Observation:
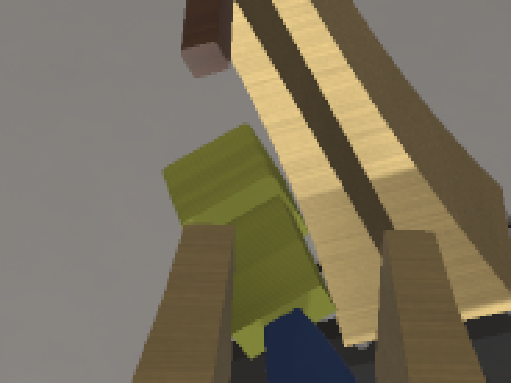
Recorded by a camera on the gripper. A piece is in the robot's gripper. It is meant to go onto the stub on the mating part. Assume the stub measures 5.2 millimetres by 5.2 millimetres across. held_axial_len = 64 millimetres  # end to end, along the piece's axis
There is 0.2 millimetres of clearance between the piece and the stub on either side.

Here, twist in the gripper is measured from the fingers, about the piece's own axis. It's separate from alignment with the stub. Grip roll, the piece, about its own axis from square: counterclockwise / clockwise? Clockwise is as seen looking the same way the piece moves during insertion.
Counterclockwise
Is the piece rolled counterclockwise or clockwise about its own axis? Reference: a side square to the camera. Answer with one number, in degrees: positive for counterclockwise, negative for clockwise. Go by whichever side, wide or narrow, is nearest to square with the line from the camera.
+9
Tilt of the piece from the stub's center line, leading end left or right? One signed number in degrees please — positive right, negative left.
-18
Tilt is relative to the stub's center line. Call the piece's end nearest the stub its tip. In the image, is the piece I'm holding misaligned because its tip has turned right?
No
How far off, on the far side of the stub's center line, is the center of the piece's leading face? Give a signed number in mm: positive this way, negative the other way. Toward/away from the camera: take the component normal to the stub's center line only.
-1
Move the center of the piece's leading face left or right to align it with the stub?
Left
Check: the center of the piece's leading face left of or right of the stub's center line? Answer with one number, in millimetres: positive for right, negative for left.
+3
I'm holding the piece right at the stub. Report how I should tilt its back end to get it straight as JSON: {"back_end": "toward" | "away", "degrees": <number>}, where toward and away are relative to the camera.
{"back_end": "away", "degrees": 8}
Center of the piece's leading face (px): (223, 174)
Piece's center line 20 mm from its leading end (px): (274, 295)
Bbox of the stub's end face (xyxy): [177, 40, 231, 78]
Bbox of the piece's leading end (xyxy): [158, 119, 285, 226]
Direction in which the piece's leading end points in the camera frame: [-0.35, -0.57, 0.74]
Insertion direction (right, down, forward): [-0.03, -0.69, 0.73]
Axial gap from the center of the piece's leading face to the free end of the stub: 20 mm
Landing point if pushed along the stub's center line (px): (231, 59)
